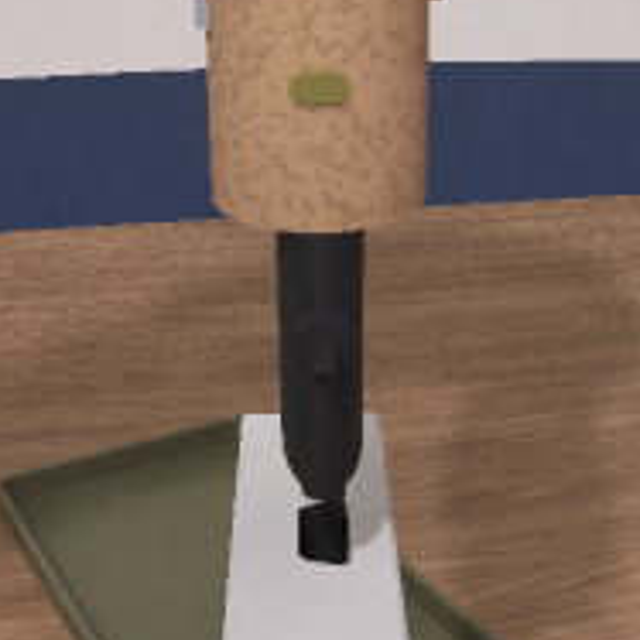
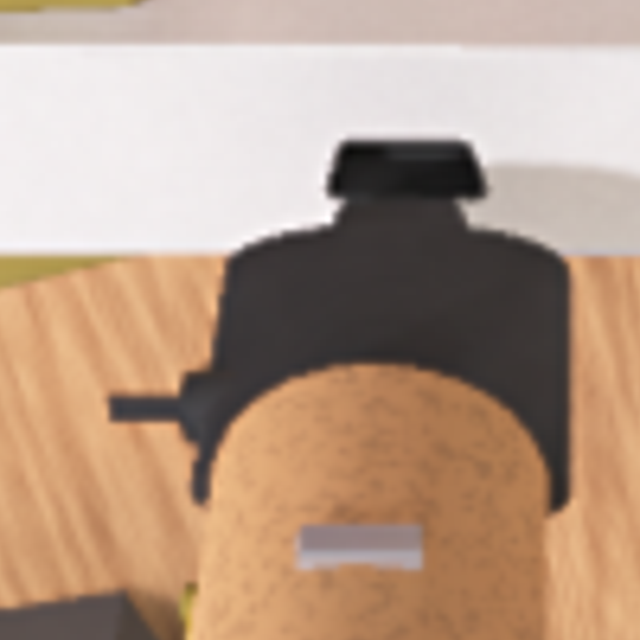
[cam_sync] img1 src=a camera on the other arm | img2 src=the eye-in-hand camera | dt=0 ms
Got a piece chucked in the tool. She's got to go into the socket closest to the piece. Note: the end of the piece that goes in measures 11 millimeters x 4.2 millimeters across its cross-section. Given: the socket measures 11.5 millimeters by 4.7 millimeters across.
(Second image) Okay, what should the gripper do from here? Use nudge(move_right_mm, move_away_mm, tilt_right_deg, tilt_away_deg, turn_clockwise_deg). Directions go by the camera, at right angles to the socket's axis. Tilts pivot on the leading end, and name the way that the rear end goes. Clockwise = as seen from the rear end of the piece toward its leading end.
nudge(0.1, 0.0, 0, 0, 0)
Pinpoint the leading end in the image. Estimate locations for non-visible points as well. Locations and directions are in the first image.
(322, 474)
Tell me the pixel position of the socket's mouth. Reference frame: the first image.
(323, 531)
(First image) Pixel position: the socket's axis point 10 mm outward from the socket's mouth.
(322, 452)
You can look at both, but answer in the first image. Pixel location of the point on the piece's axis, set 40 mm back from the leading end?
(317, 90)
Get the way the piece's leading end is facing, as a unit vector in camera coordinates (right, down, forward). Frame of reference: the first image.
[0.00, 0.94, 0.34]
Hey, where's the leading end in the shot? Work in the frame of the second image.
(400, 225)
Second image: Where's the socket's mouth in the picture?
(405, 171)
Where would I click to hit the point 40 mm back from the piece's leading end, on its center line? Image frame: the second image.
(373, 591)
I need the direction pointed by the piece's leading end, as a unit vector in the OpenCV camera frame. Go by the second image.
[0.00, -0.69, 0.72]
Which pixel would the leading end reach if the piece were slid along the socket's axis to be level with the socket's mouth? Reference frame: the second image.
(404, 170)
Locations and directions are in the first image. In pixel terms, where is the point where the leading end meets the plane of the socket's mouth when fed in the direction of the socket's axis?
(323, 532)
